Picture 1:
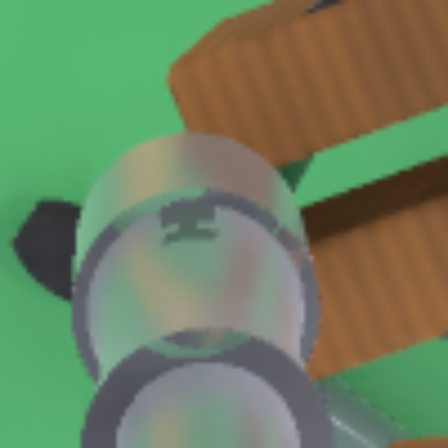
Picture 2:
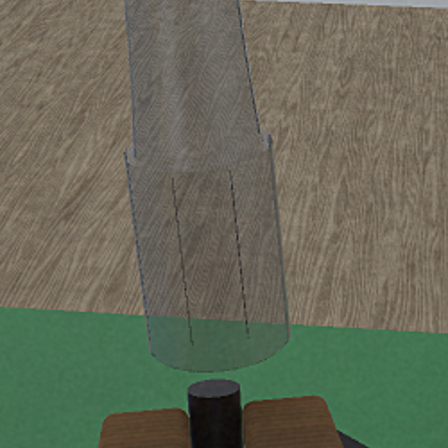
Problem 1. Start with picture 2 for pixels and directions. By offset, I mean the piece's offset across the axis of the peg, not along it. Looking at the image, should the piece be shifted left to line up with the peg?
Yes
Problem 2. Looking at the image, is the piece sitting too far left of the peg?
No
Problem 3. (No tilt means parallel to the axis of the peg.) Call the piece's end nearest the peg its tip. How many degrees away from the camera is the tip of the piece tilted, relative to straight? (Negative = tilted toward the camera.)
8°
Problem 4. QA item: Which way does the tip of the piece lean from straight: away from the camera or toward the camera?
The tip leans 8° away from the camera.
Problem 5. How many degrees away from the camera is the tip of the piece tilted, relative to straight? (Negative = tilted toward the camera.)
8°
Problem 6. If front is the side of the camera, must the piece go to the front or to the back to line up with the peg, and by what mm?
To the front, 1.2 mm.
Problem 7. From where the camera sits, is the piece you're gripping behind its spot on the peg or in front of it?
Behind
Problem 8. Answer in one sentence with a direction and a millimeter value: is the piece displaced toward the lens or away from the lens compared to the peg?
It is displaced 1.2 mm away from the lens.
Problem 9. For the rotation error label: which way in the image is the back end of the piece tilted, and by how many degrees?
Left, 2°
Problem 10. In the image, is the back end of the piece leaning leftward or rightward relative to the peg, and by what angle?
Leftward, 2°
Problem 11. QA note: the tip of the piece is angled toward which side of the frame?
Right
